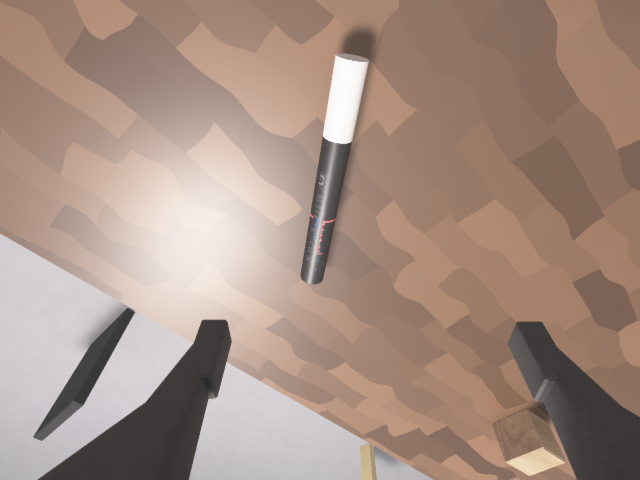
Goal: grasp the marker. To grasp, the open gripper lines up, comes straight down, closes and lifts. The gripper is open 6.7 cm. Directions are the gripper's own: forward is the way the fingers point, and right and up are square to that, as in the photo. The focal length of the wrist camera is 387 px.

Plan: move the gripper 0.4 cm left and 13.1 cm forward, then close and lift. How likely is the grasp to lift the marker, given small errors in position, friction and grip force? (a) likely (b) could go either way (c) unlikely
c

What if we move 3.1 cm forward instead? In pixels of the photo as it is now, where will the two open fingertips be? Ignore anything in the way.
(250, 253) and (471, 253)

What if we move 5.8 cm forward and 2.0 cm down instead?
(268, 252) and (439, 253)
